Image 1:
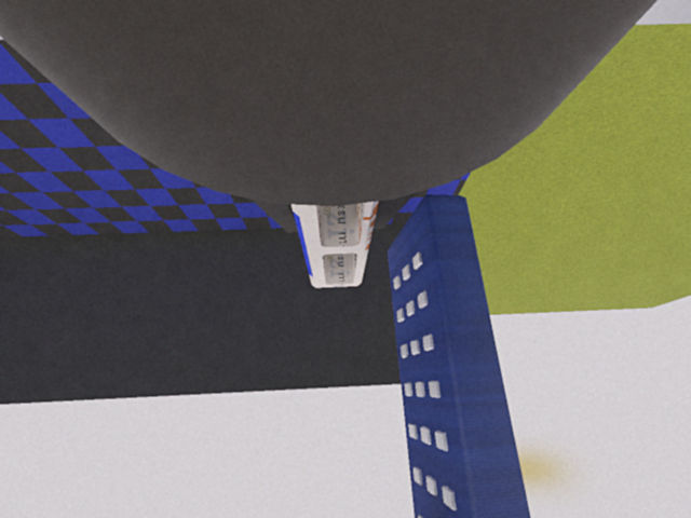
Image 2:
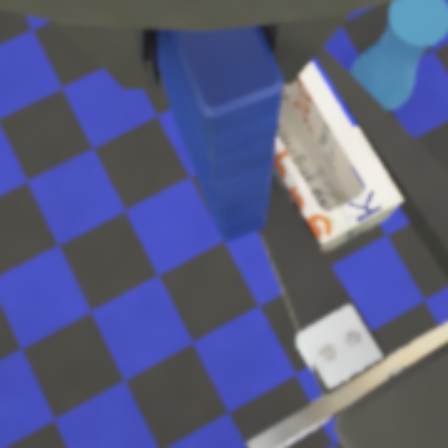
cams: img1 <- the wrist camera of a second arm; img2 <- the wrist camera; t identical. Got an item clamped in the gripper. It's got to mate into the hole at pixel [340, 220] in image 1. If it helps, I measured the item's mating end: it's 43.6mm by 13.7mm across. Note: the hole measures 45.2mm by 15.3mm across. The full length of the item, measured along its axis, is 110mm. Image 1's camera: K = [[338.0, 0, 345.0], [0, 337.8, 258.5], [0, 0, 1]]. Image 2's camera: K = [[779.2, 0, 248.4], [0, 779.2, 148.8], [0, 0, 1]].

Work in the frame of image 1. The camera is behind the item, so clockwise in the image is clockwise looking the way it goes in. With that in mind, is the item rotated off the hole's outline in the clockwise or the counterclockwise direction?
It's rotated off in the clockwise direction.
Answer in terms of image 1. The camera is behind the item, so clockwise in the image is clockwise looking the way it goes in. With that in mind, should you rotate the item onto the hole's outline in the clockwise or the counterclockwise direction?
Rotate it in the counterclockwise direction.
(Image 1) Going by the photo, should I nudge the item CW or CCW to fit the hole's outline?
Nudge it 7° CCW.
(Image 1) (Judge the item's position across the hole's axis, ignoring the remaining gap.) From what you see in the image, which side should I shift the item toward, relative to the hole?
The left
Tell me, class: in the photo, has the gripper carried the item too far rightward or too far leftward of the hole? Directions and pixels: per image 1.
It has carried it too far rightward.
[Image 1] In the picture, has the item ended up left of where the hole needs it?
No
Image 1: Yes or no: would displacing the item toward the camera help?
Yes
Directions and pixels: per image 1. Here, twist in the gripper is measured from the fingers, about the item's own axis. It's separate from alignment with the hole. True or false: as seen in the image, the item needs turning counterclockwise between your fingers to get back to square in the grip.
False
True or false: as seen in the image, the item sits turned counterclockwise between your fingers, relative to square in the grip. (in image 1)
True
